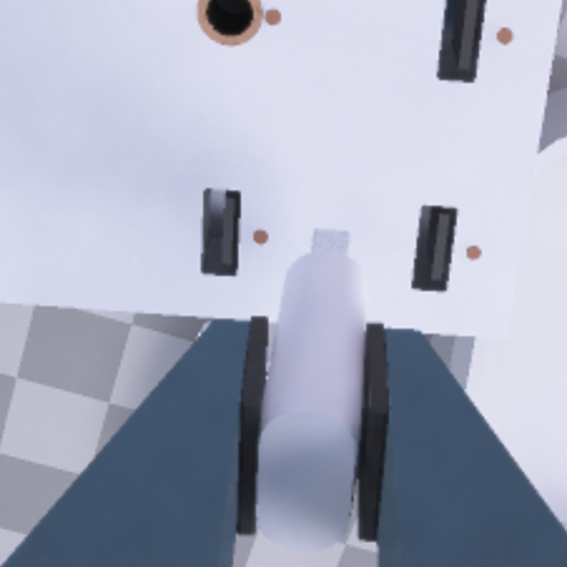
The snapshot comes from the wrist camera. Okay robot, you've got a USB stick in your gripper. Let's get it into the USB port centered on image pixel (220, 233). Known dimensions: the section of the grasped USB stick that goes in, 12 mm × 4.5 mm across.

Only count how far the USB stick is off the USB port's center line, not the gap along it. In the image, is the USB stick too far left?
No
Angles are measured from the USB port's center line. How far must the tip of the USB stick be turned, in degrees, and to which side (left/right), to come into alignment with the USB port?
2 degrees, left
